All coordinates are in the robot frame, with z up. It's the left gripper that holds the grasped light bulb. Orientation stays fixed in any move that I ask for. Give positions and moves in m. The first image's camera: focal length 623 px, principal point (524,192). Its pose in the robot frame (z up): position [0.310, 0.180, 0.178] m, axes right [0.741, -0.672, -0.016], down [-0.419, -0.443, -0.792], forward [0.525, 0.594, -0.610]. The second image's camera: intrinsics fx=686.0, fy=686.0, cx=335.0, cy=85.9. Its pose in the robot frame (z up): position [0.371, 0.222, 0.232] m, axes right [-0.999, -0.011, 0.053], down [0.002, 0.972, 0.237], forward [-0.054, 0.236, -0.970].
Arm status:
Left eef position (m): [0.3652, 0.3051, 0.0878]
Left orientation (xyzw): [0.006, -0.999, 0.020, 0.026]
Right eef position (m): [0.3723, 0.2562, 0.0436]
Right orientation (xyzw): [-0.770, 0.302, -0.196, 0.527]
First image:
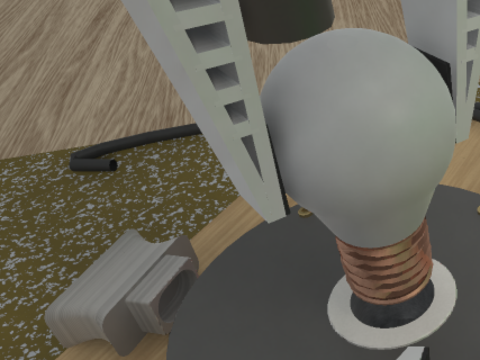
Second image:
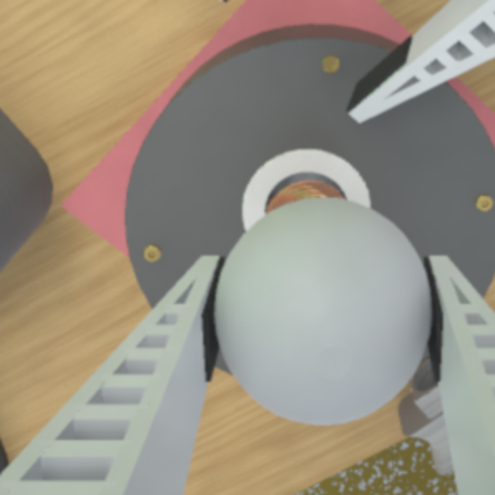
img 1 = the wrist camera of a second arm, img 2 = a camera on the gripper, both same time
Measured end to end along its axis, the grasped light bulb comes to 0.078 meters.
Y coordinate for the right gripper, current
0.2562 m
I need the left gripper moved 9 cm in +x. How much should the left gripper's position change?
[0.0900, 0.0000, 0.0000]
